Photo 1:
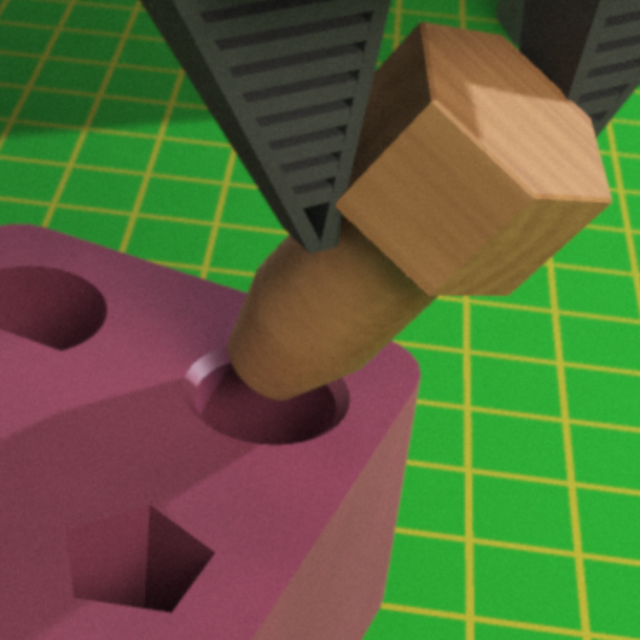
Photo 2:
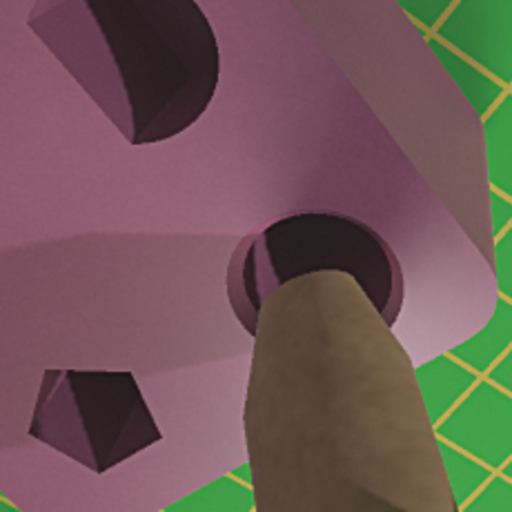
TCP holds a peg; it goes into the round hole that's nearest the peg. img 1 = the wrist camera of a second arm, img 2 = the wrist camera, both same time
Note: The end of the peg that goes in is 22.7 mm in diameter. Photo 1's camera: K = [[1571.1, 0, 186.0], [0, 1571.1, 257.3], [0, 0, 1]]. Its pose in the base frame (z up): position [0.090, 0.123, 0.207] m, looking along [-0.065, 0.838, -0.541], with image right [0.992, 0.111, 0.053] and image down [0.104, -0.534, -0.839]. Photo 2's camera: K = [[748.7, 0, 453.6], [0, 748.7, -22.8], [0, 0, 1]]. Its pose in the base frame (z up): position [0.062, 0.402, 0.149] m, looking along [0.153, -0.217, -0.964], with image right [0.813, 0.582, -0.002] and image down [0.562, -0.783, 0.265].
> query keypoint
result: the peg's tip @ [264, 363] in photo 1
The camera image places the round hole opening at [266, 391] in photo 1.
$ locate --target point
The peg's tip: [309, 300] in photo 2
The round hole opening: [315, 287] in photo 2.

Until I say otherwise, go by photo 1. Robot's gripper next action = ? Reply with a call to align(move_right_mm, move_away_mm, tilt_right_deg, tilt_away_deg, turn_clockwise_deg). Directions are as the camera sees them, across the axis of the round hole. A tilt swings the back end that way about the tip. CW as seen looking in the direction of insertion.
align(0.8, -1.2, -30, 8, 0)

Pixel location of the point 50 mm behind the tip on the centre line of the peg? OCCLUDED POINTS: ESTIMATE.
[461, 165]

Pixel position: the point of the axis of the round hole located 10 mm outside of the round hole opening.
[271, 341]

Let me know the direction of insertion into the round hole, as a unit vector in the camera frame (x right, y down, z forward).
[-0.05, 0.84, 0.54]

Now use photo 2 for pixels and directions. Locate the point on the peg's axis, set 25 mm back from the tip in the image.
[351, 485]

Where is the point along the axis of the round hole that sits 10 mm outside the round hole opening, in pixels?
[302, 334]

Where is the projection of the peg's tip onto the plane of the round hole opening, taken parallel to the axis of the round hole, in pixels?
[315, 279]

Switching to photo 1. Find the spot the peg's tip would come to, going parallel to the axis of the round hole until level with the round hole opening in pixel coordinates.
[262, 386]

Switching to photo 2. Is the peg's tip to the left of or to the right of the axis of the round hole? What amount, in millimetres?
0 mm
